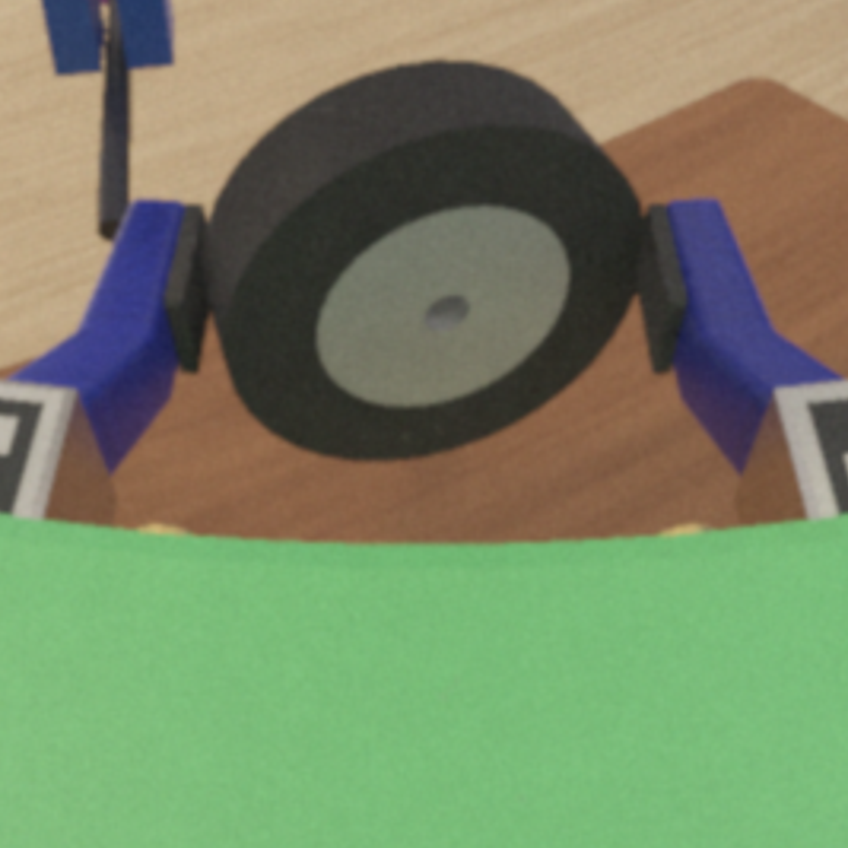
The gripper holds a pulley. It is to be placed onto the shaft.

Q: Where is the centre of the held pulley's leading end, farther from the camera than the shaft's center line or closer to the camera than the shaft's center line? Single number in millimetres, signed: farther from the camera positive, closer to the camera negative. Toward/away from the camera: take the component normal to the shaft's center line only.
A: 0.1
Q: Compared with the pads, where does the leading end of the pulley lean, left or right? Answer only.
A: left
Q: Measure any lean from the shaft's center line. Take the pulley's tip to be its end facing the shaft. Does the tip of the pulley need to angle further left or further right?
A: Further right
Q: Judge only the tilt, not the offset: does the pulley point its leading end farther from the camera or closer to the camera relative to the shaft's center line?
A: farther
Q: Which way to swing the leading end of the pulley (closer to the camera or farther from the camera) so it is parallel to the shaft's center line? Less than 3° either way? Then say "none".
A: closer
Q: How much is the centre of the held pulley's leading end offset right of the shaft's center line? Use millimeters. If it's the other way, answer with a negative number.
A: 33.4
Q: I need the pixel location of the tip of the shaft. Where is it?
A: (113, 231)
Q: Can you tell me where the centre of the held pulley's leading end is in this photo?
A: (405, 235)
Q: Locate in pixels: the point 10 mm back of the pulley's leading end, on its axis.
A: (434, 290)
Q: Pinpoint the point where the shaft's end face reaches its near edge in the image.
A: (110, 219)
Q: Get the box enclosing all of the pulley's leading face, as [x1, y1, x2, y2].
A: [199, 56, 590, 382]
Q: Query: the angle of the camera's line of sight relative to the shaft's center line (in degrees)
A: 46.9
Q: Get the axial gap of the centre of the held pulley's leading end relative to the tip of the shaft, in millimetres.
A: 5.2
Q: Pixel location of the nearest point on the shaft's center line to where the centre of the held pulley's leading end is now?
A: (112, 264)
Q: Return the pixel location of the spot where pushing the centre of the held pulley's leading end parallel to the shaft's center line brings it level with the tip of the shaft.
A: (396, 203)
